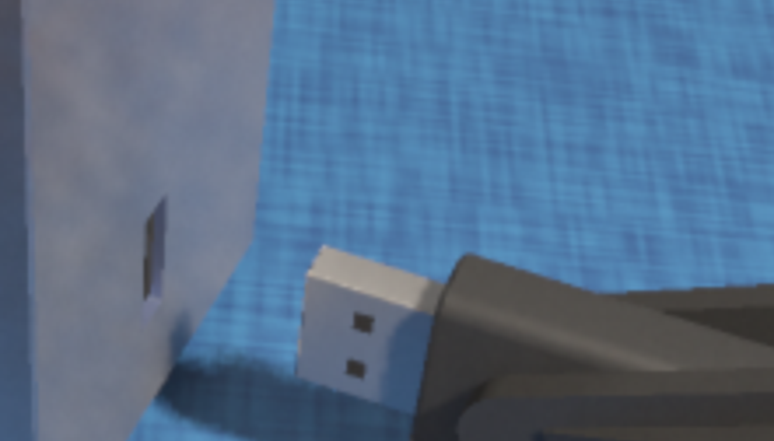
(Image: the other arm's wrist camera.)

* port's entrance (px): x=154, y=263
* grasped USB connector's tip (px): x=307, y=312
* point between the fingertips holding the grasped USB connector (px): x=483, y=390
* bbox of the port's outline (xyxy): [141, 190, 167, 332]
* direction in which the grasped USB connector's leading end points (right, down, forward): [-0.94, -0.32, 0.10]
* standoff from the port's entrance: 14.8 mm
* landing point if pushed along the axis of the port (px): x=154, y=263
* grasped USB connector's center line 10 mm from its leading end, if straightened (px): x=413, y=345
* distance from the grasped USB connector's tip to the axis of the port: 0.0 mm
